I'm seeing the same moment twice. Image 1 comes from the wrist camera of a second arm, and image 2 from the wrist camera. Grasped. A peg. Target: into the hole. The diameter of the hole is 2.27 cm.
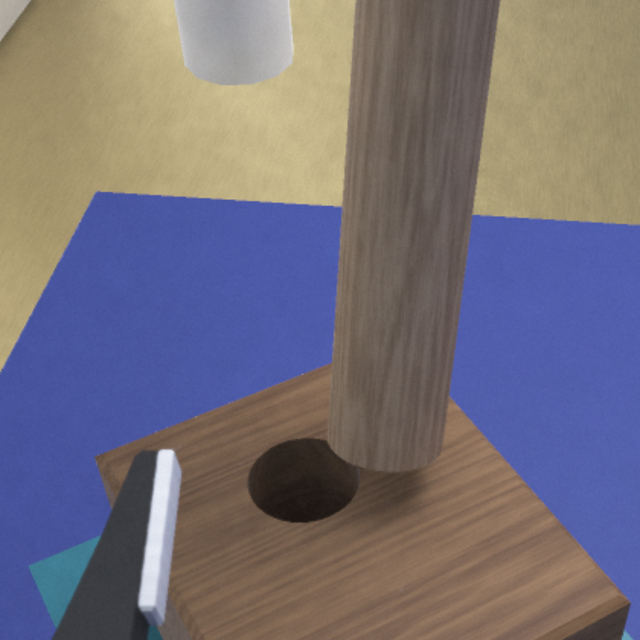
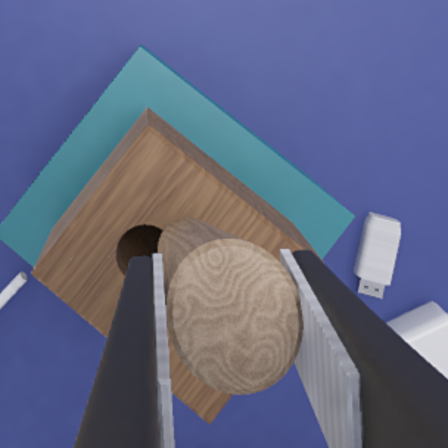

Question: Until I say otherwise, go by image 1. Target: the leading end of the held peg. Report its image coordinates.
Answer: [384, 445]
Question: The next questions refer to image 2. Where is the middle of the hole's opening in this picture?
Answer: [145, 255]
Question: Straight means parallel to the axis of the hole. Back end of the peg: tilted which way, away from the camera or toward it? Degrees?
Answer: Toward the camera, 17°
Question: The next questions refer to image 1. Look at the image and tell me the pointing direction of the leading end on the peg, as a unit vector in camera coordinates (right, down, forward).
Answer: [-0.10, 0.85, 0.52]
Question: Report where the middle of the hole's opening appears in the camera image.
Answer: [303, 478]
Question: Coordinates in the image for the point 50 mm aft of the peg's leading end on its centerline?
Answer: [408, 195]
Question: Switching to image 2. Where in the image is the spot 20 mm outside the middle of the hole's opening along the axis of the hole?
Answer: [145, 280]
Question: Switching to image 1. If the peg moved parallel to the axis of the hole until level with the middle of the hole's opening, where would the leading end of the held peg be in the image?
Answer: [385, 479]
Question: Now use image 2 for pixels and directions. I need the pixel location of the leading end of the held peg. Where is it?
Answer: [189, 251]
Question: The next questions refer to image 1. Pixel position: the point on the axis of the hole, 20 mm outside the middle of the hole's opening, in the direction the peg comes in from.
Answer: [295, 409]
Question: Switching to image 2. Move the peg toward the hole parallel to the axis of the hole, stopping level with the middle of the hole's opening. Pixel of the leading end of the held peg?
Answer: [186, 239]
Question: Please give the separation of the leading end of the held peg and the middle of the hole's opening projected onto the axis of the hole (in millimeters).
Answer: 10.1 mm
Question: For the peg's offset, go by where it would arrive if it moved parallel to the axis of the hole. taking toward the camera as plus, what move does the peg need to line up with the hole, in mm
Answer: -4.3 mm
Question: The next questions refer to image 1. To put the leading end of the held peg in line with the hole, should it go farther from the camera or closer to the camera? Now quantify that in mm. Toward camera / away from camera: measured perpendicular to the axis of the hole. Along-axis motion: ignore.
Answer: Farther, 1.7 mm
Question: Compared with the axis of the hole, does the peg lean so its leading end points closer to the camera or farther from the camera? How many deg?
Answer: Closer, 16°
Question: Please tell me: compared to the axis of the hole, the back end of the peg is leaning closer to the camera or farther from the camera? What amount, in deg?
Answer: Farther, 16°
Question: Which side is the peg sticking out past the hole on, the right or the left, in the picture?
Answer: right
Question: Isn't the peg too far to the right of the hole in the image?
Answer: Yes
